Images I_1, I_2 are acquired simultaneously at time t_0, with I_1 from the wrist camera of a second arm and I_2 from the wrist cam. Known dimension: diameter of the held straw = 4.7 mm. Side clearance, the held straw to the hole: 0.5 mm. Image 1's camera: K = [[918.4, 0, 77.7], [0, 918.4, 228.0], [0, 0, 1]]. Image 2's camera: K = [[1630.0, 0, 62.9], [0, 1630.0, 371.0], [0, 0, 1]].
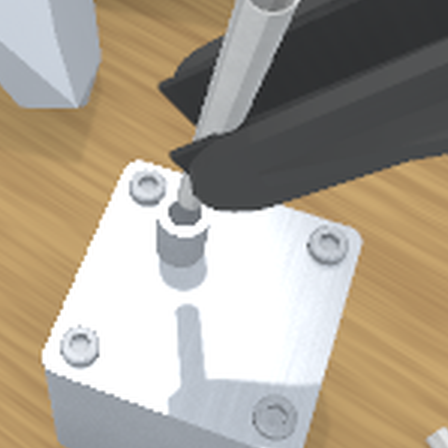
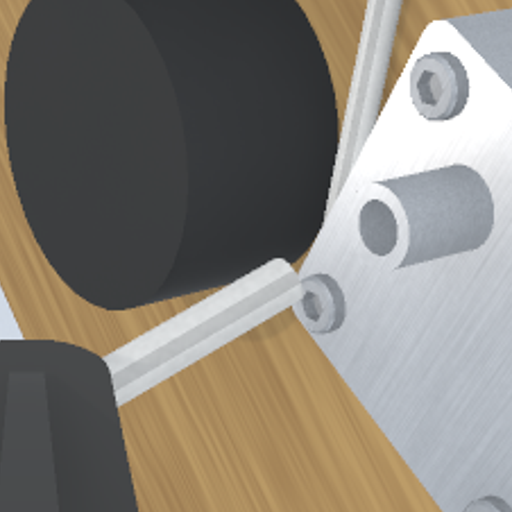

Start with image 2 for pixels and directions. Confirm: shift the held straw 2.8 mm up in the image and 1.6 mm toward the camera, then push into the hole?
Not yet. Tilt the held straw's tail end 15° up in the image and 10° toward the camera, pivoting on its leading end. Then make that move, and guide it straight in.
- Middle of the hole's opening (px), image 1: x=184, y=212
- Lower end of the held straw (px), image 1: x=192, y=194
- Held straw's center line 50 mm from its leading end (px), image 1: x=236, y=80
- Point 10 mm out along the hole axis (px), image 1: x=189, y=180
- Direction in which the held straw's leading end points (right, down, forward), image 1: [0.03, 0.19, 0.98]
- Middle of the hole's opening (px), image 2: x=377, y=227
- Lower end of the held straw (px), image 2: x=287, y=279
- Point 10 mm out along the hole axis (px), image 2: x=299, y=246
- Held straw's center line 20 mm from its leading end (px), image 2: x=119, y=377
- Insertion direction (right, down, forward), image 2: [0.85, -0.22, 0.48]
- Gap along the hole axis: 11.2 mm
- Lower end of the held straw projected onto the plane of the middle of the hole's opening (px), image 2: x=374, y=257
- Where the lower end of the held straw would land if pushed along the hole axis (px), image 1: x=186, y=229
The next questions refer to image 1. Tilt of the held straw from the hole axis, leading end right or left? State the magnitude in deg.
Left, 3°
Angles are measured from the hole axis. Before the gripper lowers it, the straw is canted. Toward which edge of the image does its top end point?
Right
